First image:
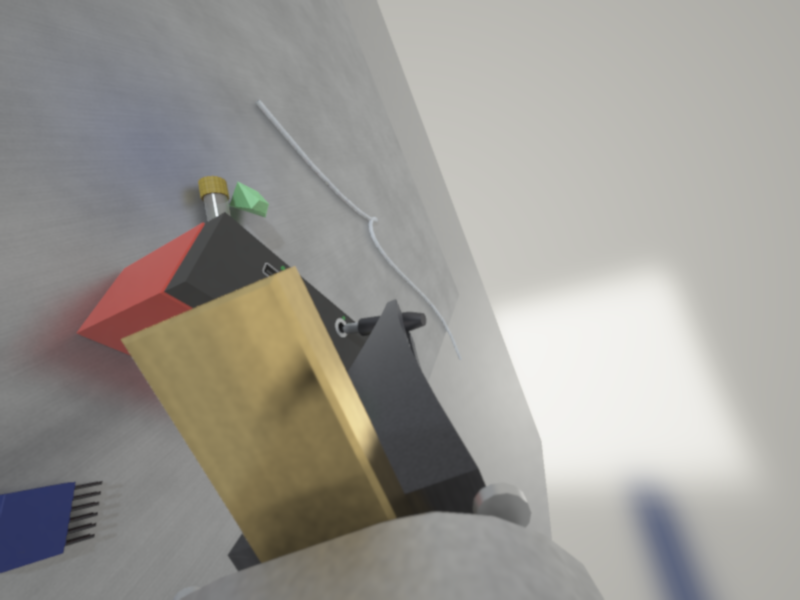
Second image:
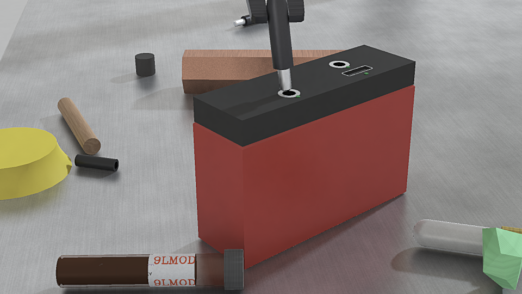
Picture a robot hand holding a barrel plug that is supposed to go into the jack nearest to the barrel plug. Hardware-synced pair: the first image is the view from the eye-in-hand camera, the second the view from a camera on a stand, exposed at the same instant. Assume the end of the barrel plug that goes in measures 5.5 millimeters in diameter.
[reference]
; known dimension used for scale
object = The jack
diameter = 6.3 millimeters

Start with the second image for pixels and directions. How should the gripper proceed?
Tilt the barrel plug's back end 6° to the right and 5° toward the viewer, pivoting on its tip. Move the barrel plug 1 mm to the right and 1 mm away from the viewer. Then guide it straight in.
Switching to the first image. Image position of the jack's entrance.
[341, 327]
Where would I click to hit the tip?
[345, 329]
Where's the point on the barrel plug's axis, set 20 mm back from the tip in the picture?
[377, 325]
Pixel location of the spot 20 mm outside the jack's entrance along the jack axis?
[373, 318]
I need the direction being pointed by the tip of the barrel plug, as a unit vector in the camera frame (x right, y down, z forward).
[-0.87, 0.15, 0.47]
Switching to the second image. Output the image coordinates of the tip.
[285, 90]
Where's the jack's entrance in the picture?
[289, 93]
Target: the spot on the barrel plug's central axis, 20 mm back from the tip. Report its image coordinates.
[281, 47]
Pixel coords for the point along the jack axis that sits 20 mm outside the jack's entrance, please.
[289, 51]
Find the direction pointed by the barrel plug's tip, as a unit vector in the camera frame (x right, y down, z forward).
[0.11, 0.93, 0.36]
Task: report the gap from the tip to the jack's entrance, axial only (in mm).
2
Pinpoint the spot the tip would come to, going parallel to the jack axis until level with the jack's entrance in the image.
[285, 93]
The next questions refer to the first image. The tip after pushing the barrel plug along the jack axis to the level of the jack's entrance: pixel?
[343, 330]
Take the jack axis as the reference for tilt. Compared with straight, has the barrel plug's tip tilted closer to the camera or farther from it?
Farther from the camera.
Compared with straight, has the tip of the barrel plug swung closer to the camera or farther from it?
farther
